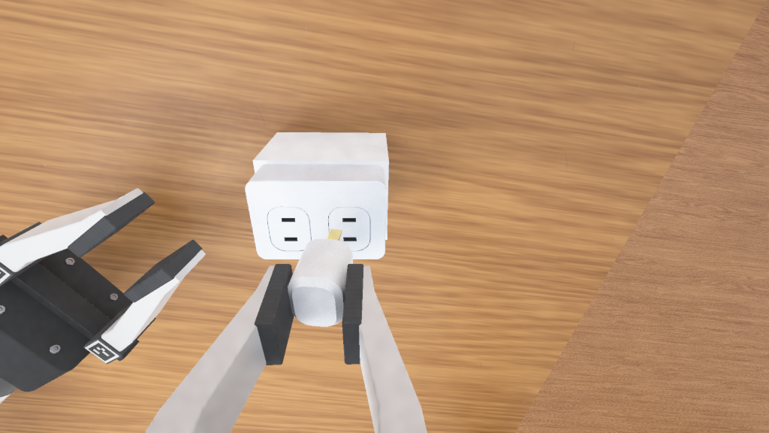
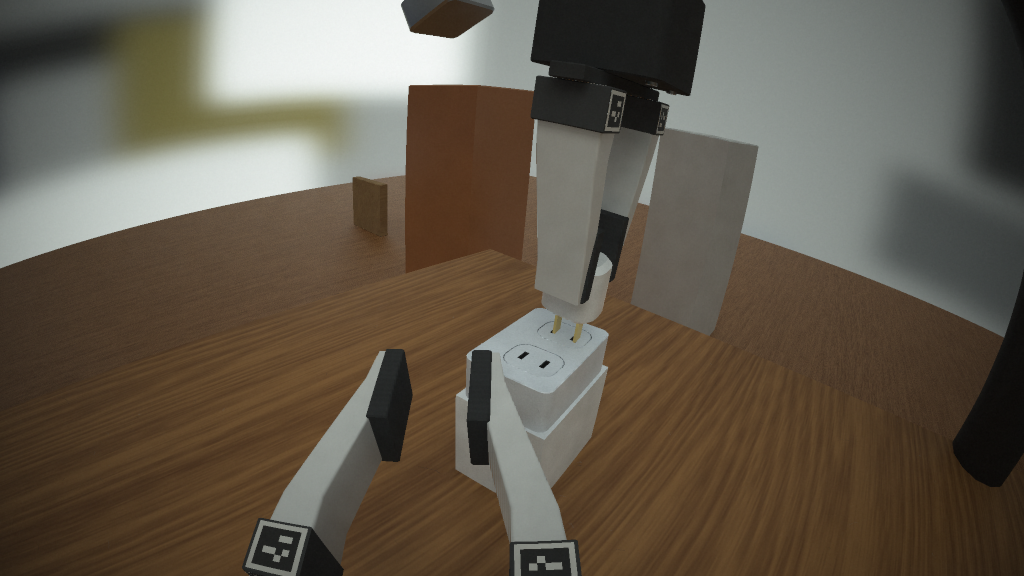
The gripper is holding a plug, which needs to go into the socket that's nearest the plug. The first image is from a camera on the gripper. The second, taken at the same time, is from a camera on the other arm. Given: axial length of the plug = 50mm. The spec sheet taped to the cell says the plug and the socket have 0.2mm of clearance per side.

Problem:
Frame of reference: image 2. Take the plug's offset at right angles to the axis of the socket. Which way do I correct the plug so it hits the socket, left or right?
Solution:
left
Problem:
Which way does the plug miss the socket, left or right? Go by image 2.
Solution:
right
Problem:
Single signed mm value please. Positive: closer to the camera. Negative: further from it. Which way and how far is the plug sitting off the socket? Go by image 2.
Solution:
7.9
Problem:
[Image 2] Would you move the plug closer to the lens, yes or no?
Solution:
No
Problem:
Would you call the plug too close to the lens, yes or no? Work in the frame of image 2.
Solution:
Yes
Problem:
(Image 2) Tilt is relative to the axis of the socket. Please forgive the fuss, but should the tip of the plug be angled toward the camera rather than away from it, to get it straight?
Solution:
Yes
